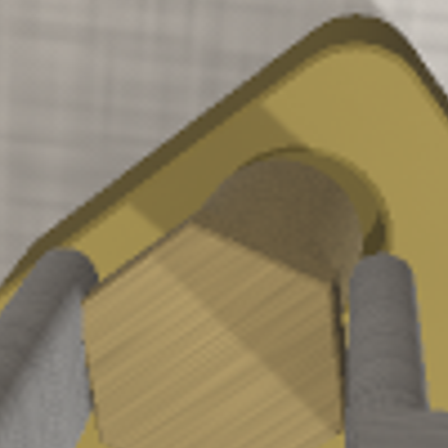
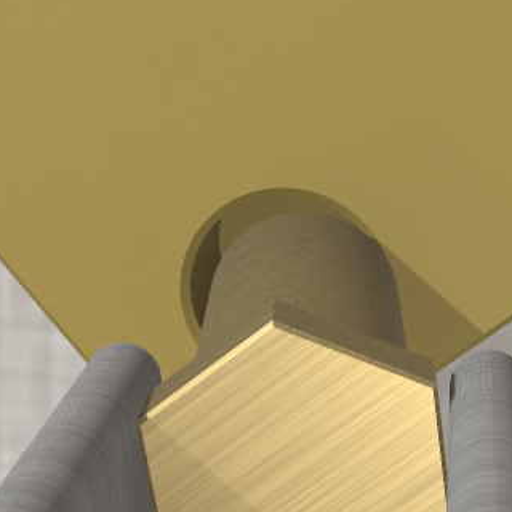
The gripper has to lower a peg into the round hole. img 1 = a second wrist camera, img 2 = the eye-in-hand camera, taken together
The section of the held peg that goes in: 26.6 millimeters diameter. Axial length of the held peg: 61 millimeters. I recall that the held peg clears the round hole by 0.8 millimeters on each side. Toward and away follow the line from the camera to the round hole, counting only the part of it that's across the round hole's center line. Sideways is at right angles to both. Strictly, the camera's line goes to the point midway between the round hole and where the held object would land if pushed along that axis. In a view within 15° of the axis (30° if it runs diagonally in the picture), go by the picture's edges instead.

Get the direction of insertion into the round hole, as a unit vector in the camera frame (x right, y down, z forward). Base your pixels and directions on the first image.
[0.07, -0.38, 0.92]
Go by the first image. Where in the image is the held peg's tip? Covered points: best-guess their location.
(282, 237)
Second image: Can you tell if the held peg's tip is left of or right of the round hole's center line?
right
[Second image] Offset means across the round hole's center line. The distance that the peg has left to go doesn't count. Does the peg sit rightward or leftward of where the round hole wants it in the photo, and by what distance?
Rightward, 2.7 mm
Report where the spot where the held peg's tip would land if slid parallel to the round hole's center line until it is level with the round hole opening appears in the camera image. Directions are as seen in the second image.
(305, 297)
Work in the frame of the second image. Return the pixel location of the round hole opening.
(286, 294)
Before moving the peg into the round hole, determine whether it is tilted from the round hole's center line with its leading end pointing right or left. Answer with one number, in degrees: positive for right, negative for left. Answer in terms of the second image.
-5
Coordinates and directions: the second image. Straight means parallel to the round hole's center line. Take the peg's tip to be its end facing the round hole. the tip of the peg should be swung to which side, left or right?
right
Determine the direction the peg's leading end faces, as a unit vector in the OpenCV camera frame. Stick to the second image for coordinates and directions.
[-0.02, -0.42, 0.91]
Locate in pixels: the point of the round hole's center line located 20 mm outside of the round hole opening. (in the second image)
(269, 337)
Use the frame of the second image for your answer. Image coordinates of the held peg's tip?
(304, 299)
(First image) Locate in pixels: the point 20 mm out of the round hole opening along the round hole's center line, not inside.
(293, 276)
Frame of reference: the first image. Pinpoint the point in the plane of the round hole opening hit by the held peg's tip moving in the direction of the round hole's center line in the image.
(282, 235)
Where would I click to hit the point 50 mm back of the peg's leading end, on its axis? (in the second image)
(299, 440)
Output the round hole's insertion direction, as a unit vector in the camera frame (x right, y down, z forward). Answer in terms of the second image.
[0.07, -0.39, 0.92]
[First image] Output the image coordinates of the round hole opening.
(299, 237)
